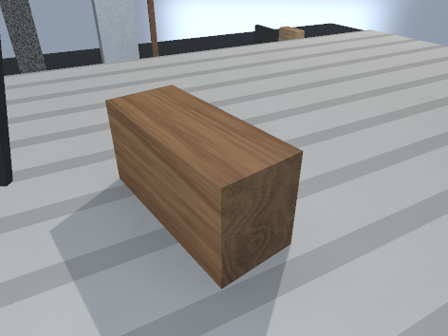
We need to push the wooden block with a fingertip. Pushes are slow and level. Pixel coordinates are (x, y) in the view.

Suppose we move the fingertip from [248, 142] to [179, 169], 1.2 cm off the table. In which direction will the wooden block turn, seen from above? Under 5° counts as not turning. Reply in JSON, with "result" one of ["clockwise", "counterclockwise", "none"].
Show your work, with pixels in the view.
In the view, it goes mostly left.
The center of mass is at [192, 167]. Projected to the push's height, it's at [193, 192].
The push's line passes above the center of mass.
Pushing left, above the center of mass, turns it counterclockwise.
Answer: {"result": "counterclockwise"}
